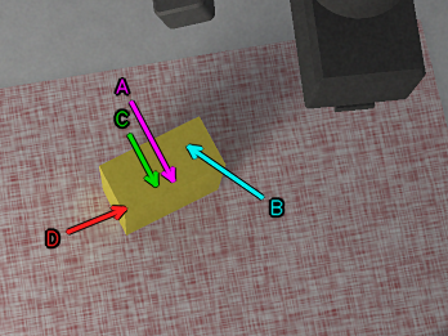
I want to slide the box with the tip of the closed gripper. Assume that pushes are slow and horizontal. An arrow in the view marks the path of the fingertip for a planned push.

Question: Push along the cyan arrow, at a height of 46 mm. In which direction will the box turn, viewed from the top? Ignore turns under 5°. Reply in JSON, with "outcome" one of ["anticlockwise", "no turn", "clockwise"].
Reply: {"outcome": "anticlockwise"}
